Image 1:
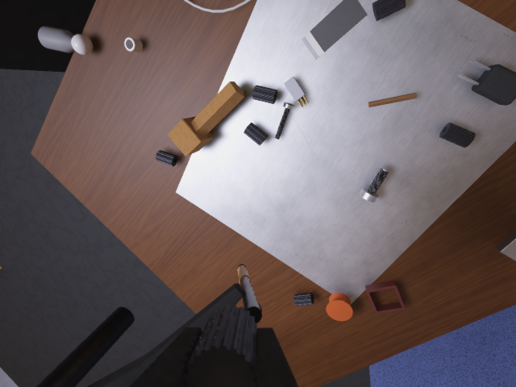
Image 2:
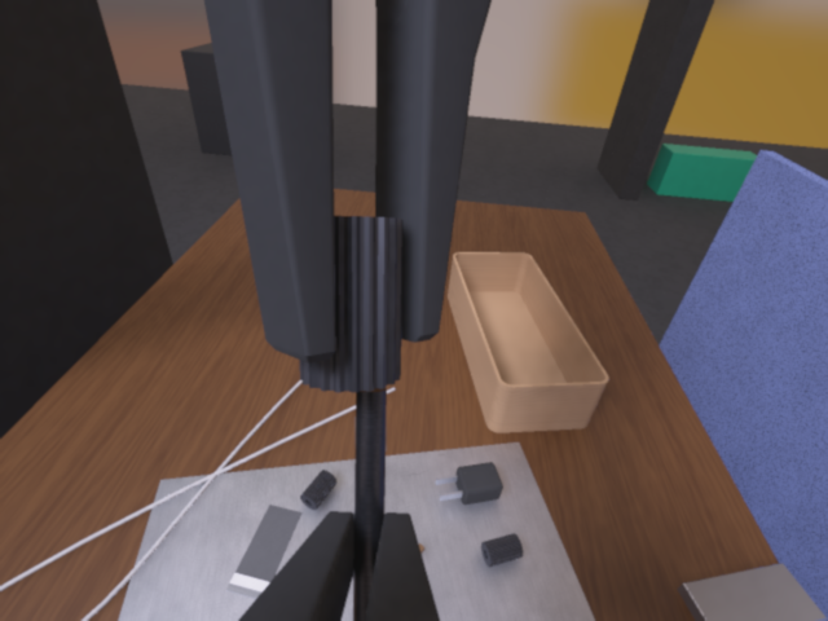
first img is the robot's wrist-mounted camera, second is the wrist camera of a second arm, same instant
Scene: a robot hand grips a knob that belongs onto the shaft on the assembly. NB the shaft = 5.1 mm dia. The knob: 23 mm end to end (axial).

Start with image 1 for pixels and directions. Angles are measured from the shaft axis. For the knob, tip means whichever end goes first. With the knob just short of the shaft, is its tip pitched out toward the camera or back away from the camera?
Out toward the camera
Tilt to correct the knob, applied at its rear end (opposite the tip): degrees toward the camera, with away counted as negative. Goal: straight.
5°
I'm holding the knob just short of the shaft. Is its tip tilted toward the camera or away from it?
Toward the camera.
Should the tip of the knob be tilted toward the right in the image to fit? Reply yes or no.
no
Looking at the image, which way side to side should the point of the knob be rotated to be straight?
Left
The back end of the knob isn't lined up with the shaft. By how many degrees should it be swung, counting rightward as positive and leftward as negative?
+6°
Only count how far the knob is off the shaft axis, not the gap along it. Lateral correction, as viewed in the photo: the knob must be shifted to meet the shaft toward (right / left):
Right
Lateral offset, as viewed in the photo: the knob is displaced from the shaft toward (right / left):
Left
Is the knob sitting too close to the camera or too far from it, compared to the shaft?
Too far
